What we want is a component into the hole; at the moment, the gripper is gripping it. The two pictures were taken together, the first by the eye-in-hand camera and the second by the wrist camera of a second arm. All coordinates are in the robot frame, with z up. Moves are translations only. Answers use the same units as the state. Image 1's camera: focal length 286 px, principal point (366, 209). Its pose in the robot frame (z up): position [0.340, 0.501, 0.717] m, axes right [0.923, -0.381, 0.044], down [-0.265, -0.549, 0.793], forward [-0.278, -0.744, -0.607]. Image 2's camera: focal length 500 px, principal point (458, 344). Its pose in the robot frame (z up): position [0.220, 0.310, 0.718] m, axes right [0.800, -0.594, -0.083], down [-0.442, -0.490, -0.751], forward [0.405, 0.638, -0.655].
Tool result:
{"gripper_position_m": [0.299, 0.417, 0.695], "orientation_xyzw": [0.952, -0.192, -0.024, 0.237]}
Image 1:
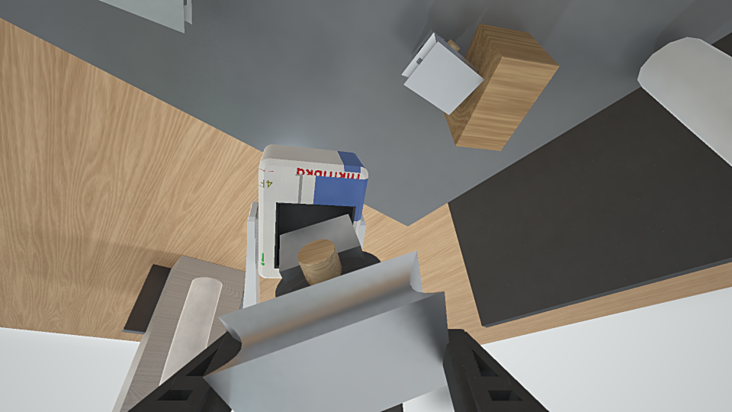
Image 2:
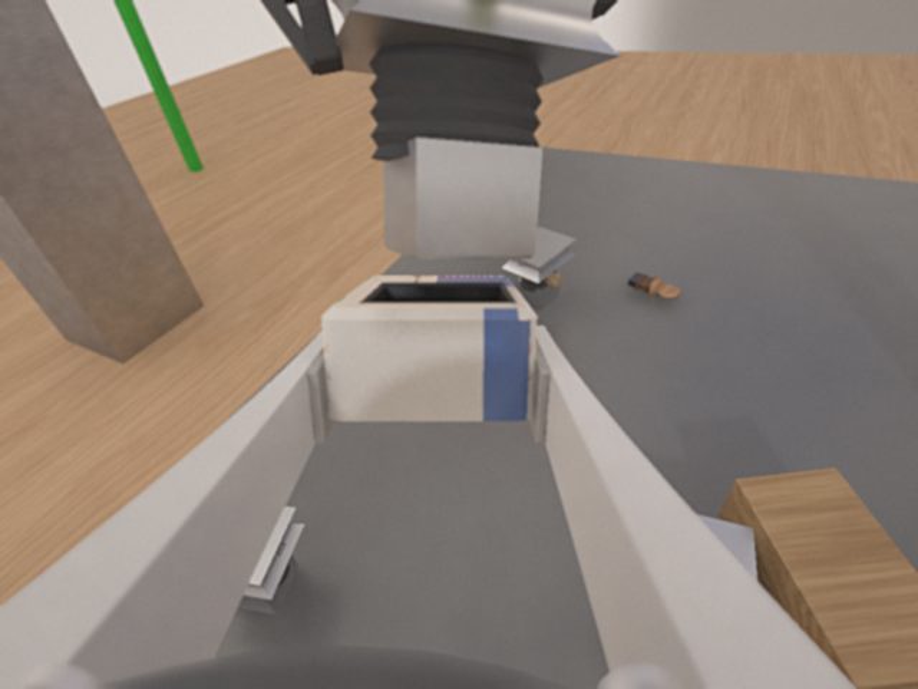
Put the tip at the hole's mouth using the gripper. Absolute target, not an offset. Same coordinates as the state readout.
[0.293, 0.416, 0.687]
